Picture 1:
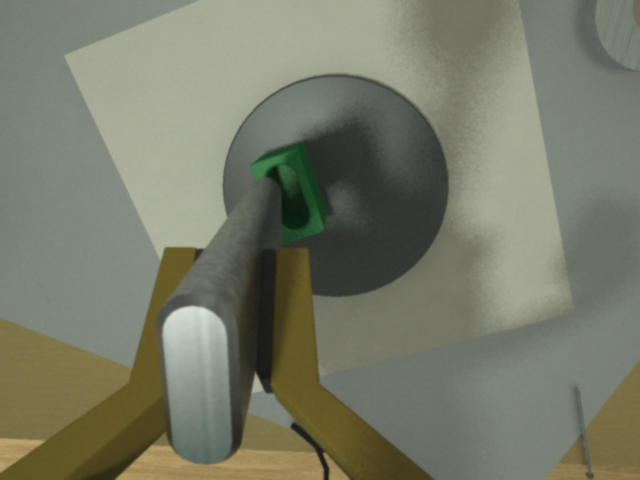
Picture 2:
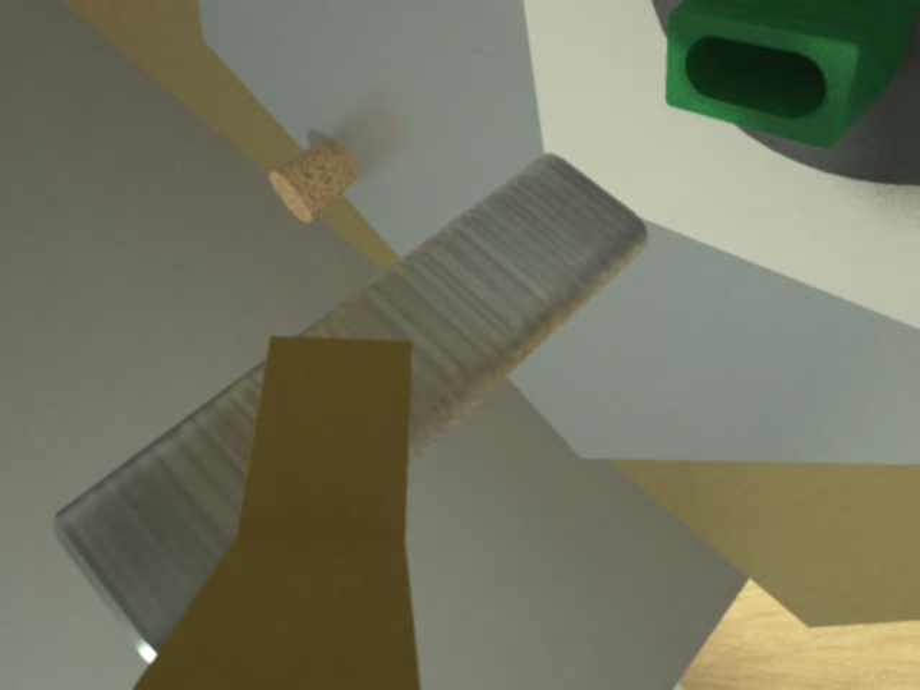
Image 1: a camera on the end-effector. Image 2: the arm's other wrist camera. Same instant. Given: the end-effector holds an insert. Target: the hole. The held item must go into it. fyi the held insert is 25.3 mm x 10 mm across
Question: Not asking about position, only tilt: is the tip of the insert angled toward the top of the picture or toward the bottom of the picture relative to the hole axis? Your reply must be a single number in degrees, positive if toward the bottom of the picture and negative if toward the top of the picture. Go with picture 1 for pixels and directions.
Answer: +2
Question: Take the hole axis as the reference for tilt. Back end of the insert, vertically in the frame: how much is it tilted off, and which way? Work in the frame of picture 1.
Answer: 2°, up
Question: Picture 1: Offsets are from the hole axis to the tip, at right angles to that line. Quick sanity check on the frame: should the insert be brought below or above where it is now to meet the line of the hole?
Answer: Below
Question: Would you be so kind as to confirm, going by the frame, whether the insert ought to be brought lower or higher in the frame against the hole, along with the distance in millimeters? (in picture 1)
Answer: Lower, 4.4 mm
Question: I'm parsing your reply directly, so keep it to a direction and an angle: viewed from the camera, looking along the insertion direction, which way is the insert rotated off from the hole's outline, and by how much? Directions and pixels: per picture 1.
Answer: clockwise 19°
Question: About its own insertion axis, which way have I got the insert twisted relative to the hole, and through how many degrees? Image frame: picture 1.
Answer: Clockwise, through 19 degrees.
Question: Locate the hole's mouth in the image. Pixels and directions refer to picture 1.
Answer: (287, 198)
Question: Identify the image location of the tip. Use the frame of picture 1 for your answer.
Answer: (266, 215)
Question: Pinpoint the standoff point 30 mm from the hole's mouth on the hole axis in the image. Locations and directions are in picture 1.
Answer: (276, 218)
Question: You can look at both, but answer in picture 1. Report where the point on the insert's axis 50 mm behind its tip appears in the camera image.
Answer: (245, 269)
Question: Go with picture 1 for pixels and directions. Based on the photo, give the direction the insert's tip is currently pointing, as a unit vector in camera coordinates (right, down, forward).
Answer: [-0.02, -0.29, 0.96]
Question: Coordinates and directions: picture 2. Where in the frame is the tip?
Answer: (593, 200)
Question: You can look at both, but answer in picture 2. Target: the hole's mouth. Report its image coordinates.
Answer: (747, 80)
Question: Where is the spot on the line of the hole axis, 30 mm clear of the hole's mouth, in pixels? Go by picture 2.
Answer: (657, 168)
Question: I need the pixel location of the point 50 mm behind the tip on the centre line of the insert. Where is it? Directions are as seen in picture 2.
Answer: (379, 376)
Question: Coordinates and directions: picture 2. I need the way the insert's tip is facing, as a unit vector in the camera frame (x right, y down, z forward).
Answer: [0.70, -0.60, 0.39]
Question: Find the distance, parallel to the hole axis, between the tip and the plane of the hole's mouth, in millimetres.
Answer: 42.5 mm
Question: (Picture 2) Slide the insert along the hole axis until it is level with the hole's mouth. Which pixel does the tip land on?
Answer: (725, 74)
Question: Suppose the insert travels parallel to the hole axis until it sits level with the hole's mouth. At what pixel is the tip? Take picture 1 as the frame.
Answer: (284, 188)
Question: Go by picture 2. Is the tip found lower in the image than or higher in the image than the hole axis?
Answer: Higher
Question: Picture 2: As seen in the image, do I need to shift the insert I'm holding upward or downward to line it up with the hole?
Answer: downward
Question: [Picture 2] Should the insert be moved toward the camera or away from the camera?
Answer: toward the camera
